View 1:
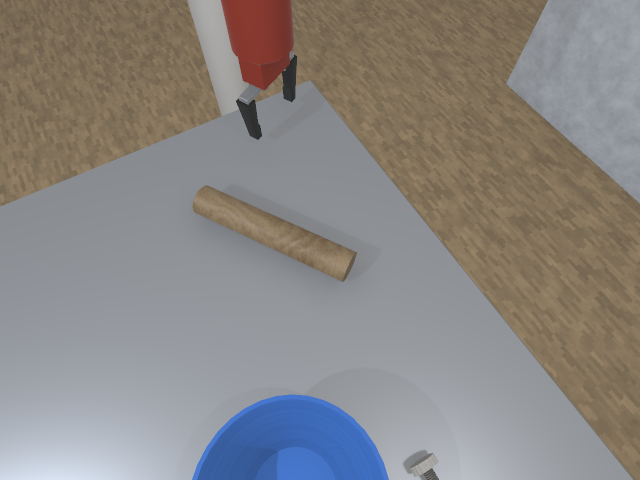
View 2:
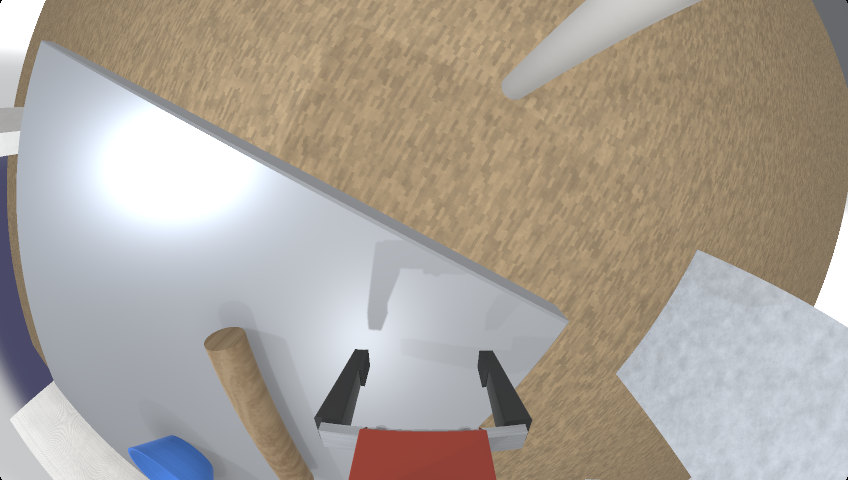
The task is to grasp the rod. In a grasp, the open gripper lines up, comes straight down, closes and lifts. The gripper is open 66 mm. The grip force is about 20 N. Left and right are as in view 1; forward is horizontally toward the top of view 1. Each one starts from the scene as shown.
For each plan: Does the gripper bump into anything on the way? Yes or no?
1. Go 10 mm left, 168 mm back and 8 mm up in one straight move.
Yes
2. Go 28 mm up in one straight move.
No
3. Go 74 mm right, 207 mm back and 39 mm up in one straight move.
No
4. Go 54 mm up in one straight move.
No
